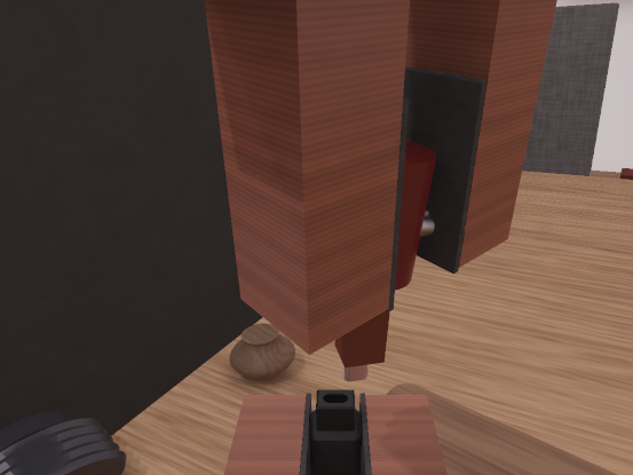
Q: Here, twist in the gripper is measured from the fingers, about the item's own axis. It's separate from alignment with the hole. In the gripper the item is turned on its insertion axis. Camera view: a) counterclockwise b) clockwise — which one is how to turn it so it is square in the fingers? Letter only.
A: a
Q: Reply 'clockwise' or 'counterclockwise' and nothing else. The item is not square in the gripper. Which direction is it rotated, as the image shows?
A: clockwise
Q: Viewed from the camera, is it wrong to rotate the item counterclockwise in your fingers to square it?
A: No
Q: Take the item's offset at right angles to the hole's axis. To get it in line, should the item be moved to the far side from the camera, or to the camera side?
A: To the far side from the camera, 5 mm.
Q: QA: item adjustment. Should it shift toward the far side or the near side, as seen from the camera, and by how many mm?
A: Far side, 5 mm
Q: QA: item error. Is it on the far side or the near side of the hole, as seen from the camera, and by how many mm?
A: Near side, 5 mm
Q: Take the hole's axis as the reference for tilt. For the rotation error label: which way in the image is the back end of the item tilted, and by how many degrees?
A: Right, 5°
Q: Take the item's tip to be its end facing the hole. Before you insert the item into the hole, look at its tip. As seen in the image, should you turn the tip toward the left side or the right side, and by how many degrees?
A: The right side, 5 degrees
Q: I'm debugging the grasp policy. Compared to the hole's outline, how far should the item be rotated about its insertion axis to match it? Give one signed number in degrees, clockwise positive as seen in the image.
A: 17°
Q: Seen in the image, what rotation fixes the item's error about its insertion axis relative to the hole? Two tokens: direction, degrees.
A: clockwise 17
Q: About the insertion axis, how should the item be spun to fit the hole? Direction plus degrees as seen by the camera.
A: CW 17°
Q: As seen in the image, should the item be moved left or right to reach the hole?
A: Left
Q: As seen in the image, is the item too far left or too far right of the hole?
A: Too far right
